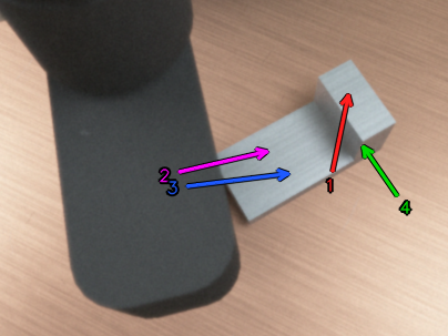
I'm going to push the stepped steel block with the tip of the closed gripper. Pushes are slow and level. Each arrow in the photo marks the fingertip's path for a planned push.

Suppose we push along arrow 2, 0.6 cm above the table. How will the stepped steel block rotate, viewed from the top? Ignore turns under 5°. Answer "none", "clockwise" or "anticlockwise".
none
